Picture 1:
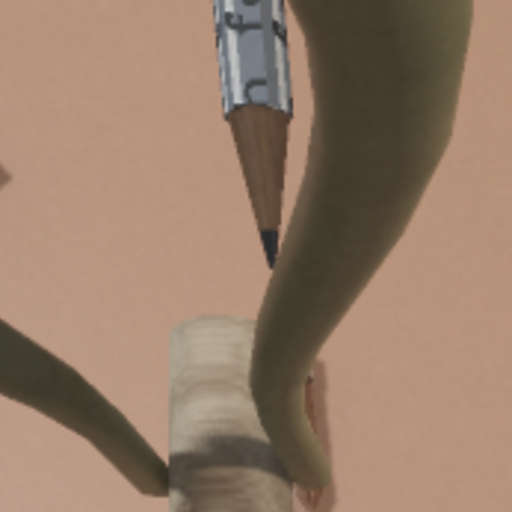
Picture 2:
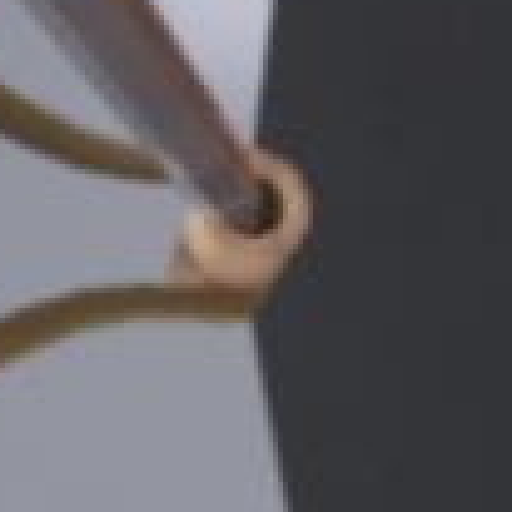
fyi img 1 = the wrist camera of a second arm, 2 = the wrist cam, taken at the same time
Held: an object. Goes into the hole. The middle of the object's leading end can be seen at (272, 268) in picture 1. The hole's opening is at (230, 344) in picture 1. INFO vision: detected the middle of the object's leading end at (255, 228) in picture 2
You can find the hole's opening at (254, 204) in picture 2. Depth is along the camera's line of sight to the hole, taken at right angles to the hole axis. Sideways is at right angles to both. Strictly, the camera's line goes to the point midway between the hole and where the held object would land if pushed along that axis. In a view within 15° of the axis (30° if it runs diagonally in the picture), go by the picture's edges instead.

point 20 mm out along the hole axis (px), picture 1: (229, 210)
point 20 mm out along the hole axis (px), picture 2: (275, 162)
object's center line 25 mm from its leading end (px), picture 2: (216, 174)
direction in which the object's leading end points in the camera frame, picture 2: [-0.01, 0.15, 0.99]
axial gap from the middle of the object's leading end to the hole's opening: 10.0 mm
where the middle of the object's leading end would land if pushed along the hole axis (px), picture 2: (245, 246)
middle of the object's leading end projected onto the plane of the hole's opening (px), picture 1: (273, 337)
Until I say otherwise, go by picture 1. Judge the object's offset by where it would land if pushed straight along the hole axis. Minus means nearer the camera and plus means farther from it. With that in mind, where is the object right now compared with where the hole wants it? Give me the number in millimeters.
-3.2 mm
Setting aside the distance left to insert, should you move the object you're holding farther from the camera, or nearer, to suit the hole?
Farther
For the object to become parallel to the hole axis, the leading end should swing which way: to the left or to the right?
left
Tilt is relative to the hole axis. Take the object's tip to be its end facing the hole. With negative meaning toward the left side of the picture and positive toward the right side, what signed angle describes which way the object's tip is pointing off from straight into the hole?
+5°
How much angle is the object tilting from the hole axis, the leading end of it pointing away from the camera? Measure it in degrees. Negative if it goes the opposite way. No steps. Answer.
18
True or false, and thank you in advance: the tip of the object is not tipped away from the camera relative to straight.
False
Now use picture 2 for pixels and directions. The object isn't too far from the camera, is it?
No, it isn't.
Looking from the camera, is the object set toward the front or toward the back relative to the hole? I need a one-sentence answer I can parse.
It is set toward the front.
